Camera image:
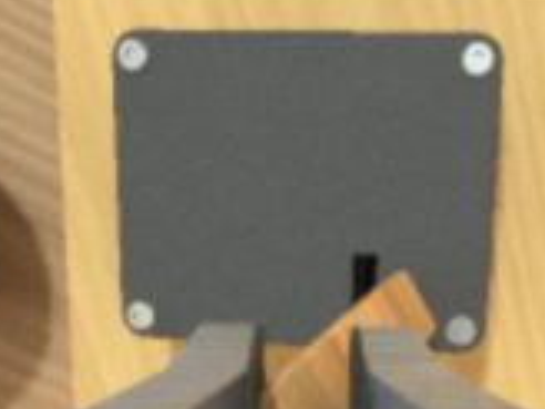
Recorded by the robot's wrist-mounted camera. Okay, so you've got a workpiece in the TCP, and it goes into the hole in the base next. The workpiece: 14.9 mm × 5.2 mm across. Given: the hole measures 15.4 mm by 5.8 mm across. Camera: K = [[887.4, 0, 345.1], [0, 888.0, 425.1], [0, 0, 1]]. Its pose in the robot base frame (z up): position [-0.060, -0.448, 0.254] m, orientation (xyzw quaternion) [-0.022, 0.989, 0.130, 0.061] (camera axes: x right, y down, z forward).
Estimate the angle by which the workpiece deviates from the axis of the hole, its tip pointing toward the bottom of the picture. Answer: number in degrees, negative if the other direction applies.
-6

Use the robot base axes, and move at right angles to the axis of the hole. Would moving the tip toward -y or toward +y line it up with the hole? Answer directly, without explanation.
-y

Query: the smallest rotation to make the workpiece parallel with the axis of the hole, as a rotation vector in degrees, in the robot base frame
[6, -8, 0]

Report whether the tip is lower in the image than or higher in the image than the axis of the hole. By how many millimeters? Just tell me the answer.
3.2 mm lower

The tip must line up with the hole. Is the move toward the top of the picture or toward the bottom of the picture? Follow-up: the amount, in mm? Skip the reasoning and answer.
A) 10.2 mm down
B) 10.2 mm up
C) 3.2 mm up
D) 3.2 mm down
C

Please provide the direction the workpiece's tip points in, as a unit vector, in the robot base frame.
[-0.14, -0.10, -0.99]

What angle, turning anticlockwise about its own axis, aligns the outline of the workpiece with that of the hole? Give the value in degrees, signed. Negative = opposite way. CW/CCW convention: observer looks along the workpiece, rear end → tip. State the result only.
-31

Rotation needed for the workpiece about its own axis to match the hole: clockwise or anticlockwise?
clockwise

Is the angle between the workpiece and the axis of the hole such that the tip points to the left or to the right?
right

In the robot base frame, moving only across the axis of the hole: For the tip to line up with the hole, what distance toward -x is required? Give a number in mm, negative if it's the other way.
-10.7

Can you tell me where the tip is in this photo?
(410, 304)

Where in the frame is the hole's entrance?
(364, 289)

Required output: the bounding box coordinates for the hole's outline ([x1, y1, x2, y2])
[350, 253, 378, 323]

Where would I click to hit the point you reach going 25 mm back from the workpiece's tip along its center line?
(385, 331)

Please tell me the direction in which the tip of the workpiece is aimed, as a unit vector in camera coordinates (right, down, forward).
[0.26, -0.34, 0.90]

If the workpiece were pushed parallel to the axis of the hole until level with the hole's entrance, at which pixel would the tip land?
(411, 303)
